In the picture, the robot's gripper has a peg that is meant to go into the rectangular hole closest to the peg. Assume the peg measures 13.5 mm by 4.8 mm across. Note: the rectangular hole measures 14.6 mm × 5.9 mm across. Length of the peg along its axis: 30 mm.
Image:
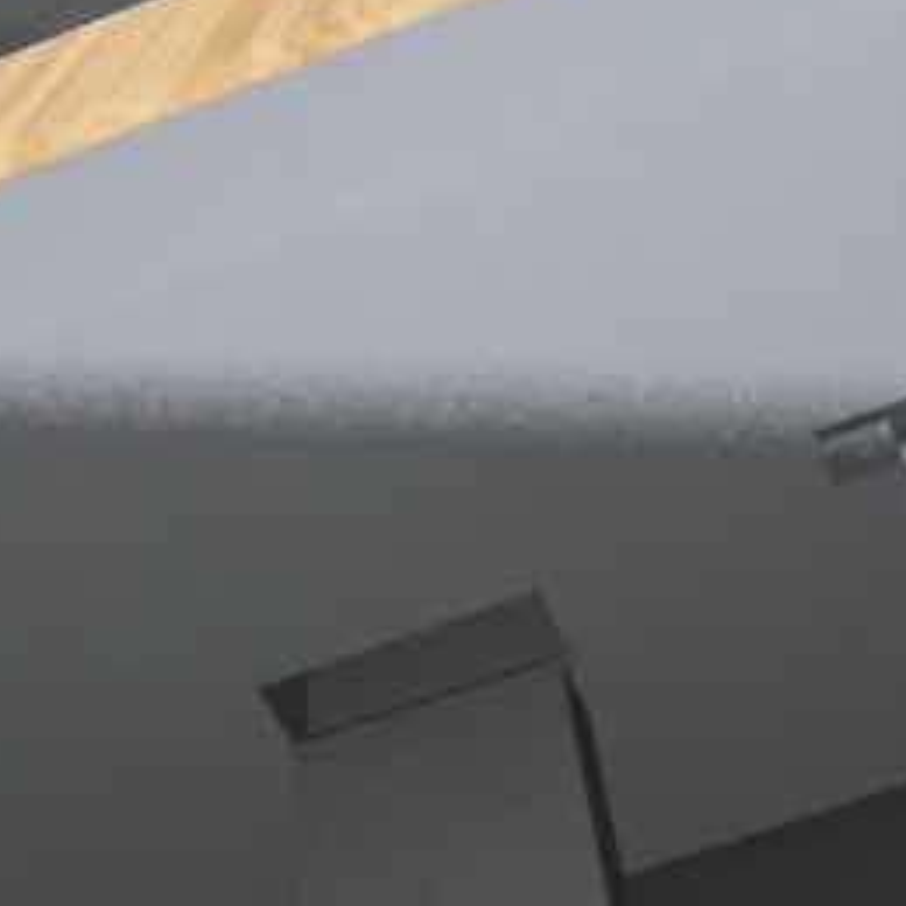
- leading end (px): [439, 718]
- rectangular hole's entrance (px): [420, 680]
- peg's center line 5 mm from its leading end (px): [452, 817]
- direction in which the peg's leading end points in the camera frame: [-0.13, -0.58, 0.80]
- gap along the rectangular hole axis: 0.002 m
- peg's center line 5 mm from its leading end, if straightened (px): [445, 805]
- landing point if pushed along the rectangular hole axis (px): [437, 692]

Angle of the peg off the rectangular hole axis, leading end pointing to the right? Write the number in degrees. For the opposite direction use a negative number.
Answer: -3

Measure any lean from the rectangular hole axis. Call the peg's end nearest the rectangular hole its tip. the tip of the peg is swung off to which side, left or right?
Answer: left

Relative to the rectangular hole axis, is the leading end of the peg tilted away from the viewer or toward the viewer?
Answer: toward

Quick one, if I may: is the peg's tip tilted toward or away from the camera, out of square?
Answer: Toward

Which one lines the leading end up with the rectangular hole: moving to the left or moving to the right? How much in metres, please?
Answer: left, 0.001 m

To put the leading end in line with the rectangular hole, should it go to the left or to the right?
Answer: left

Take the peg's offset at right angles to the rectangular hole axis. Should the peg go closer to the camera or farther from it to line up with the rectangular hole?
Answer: Closer

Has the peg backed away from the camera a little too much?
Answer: Yes

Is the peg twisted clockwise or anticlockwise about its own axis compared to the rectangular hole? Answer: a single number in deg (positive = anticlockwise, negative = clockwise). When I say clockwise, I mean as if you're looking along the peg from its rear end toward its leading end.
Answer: -1

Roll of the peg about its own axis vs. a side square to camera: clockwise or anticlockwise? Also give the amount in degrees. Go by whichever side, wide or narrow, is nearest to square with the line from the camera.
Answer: anticlockwise, 16°
